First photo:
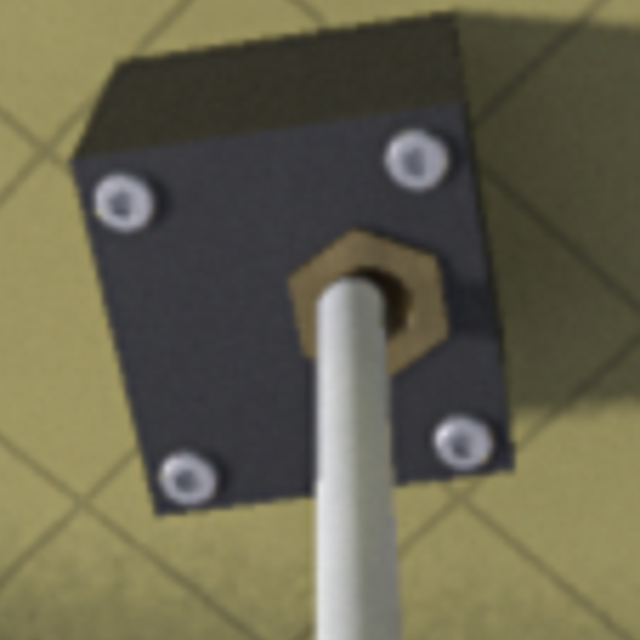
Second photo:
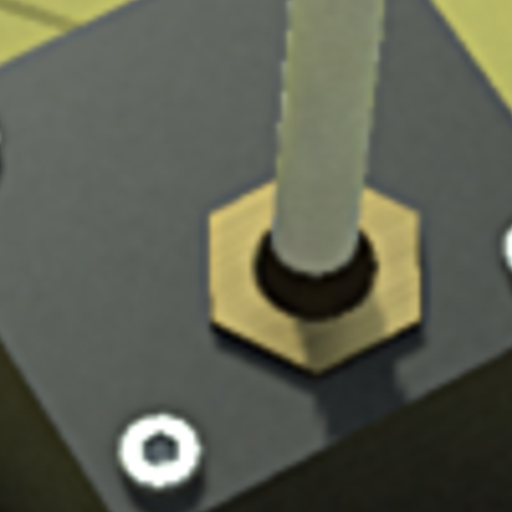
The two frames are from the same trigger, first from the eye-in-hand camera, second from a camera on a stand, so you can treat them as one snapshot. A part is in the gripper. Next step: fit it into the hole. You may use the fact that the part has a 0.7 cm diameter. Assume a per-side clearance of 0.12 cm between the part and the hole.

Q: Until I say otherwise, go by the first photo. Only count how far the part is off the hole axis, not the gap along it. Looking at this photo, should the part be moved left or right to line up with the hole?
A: It should be moved right.

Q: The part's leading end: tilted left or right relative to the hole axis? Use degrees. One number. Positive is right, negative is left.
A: -3
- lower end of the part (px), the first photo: (351, 307)
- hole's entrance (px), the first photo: (368, 307)
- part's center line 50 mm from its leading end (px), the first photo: (357, 554)
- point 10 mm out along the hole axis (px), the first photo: (366, 347)
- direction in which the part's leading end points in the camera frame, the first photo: [-0.02, -0.38, 0.92]
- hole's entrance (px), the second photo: (314, 266)
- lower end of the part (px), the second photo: (314, 234)
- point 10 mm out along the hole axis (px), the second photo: (318, 204)
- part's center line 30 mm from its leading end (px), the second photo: (332, 52)
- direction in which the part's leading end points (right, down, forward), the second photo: [-0.07, 0.55, 0.83]
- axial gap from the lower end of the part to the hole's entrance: 1.6 mm
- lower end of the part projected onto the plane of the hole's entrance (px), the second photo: (313, 243)
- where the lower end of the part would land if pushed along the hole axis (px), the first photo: (351, 301)

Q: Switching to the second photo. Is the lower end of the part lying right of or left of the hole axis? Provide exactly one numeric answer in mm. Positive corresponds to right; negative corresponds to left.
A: -0.2
